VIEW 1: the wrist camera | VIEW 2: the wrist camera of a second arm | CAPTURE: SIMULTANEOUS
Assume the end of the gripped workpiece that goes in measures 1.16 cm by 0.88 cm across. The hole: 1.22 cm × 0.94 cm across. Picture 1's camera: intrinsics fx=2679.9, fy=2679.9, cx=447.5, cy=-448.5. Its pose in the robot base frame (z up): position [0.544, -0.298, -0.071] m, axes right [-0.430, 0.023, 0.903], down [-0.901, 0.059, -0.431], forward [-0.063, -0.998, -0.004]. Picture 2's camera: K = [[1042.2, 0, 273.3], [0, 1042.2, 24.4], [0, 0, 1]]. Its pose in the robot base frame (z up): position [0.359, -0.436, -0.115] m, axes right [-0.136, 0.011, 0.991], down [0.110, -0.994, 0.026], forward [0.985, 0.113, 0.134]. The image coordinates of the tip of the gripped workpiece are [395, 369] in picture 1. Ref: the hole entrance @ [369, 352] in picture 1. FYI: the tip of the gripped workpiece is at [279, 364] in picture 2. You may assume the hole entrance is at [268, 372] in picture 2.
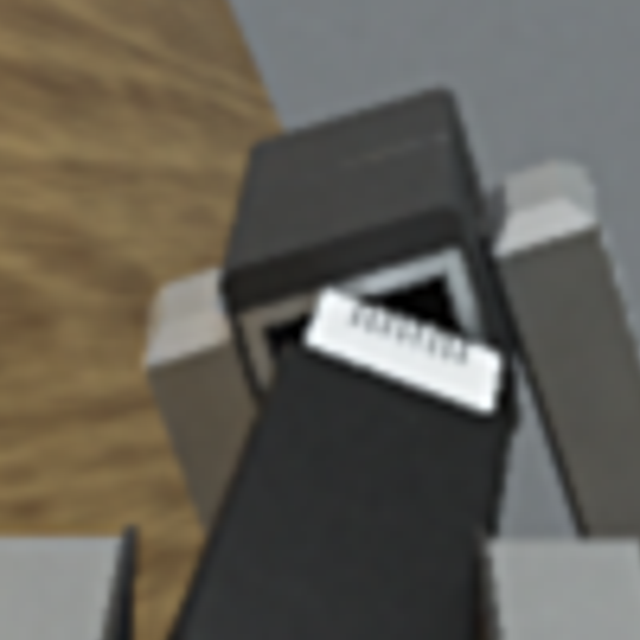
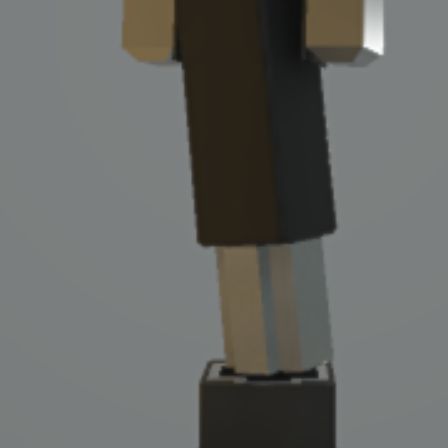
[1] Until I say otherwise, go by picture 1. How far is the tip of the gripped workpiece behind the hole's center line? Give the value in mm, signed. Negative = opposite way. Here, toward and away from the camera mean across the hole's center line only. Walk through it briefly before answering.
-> Picture 1: tip at [395, 369], hole at [369, 352]
Picture 2: tip at [279, 364], hole at [268, 372]
Let g be the gap along the axis, d the offset away from picture 1's camera, and s the offset to the right in picture 1
s ≈ 1.7 mm
In picture 1 it looks 0.9 mm out along the axis: 0.33 g + 0.94 d - 0.01 s = 0.9
In picture 2 it looks 0.8 mm out along the axis: 0.98 g - 0.18 d - 0.07 s = 0.8
Solving: g = 1.0 mm, d = 0.6 mm
So: 0.6
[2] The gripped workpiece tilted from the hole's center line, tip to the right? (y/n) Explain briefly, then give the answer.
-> Tip at [395, 369]
30 mm back along its center line: [335, 590]
If it were straight, that would be at [390, 574]
The difference has a component of 54.3 px to the left
At about 19.42 px/mm, that's 54.3 / 19.42 = 2.8 mm
Its rear end leans asin(2.8 / 30) = 5° that way, so its tip points to the right
So: yes
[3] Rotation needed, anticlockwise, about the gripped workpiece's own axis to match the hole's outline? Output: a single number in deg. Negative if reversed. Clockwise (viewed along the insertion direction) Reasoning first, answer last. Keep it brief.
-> Across its tip, its midline runs from [309, 337] to [482, 402]
Matched to the hole, that would run from [308, 392] to [484, 346]
So it's rolled about 36° clockwise
So: 36
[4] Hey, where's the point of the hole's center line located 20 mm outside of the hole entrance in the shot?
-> [363, 477]
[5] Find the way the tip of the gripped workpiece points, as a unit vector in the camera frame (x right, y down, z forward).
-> [0.08, -0.08, 0.99]
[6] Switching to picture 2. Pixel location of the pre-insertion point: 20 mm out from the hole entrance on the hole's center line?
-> [269, 207]
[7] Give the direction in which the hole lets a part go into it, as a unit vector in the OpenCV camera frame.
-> [0.00, 0.99, -0.13]
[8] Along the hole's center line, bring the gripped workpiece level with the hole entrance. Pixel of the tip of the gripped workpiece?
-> [279, 374]
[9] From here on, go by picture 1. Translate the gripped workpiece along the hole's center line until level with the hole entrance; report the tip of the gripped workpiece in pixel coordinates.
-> [396, 363]
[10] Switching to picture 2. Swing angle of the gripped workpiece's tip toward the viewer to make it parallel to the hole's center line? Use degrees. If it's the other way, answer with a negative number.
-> 0
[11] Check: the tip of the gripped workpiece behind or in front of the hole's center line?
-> in front
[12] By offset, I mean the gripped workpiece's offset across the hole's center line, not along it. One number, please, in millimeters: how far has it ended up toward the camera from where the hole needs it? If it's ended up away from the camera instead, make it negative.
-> +1.2 mm
